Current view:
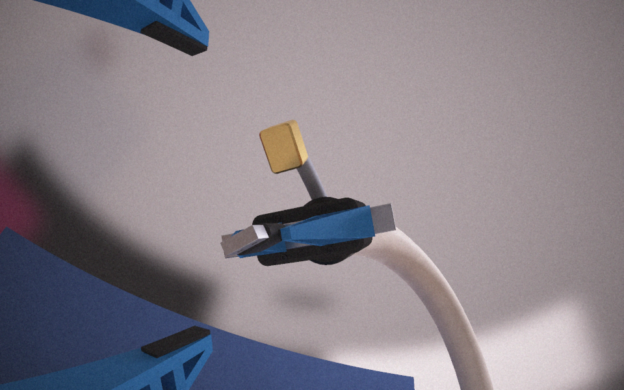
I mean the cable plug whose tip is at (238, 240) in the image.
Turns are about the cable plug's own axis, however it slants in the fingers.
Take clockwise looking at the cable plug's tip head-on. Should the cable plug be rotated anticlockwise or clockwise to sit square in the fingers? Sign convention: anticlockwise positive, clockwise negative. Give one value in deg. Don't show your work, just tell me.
-17
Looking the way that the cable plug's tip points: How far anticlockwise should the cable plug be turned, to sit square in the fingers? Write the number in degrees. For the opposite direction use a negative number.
17
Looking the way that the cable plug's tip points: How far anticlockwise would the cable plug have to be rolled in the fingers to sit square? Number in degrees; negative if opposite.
17
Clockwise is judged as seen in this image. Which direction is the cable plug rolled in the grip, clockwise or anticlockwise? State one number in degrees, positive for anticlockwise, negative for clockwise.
17
